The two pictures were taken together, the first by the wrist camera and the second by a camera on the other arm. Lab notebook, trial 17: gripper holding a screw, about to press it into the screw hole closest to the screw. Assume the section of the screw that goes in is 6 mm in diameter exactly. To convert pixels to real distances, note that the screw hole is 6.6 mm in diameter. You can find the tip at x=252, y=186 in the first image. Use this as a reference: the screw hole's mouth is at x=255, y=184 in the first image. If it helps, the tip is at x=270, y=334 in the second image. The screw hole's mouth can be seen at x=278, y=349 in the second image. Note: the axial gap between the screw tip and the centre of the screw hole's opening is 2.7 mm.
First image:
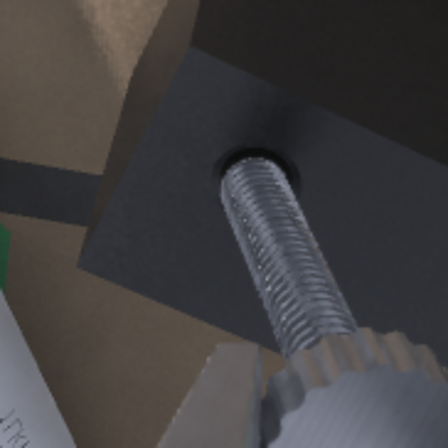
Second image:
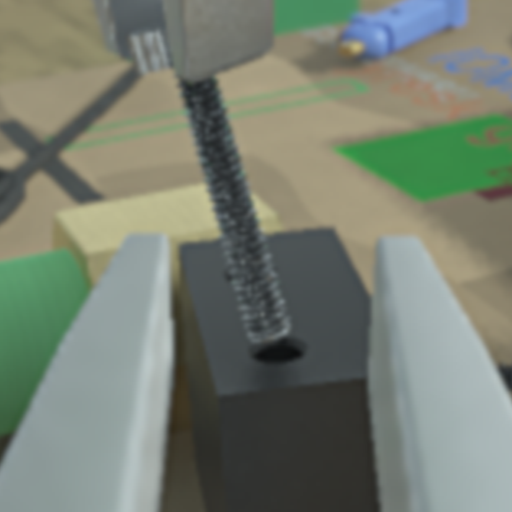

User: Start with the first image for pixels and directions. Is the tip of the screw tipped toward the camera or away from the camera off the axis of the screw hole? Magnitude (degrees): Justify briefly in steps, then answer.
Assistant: Tip at x=252, y=186
30 mm back along its center line: x=326, y=356
If it were straight, that would be at x=225, y=391
The difference has a component of 39.5 px toward the camera
At about 11.13 px/mm, that's 39.5 / 11.13 = 3.5 mm
Its back end leans asin(3.5 / 30) = 7° that way, so its tip points away from the camera
=> away, 7°
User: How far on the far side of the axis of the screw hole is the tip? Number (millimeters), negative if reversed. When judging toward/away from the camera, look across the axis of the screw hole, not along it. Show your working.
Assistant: The first image: tip at x=252, y=186, screw hole at x=255, y=184
The second image: tip at x=270, y=334, screw hole at x=278, y=349
Let g be the gap along the axis, d the offset away from the first image's camera, and s the offset to the right in the first image
s ≈ -0.3 mm
In the first image it looks 0.3 mm out along the axis: 0.5 g + 0.87 d = 0.3
In the second image it looks 2.0 mm out along the axis: 0.9 g + 0.2 d + 0.4 s = 2.0
Solving: g = 2.6 mm, d = -1.2 mm
=> -1.2
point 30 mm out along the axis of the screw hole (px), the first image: x=229, y=383
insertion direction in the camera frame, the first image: [0.01, -0.54, 0.84]
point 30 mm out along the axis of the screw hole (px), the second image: x=265, y=140
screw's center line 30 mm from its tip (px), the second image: x=208, y=121
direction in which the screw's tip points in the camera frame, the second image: [0.26, 0.95, 0.19]
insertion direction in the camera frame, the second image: [0.05, 0.94, 0.34]
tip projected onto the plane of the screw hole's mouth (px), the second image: x=271, y=352
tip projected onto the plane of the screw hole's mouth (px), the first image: x=254, y=171
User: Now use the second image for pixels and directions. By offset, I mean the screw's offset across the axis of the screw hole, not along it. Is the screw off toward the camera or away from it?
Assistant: toward
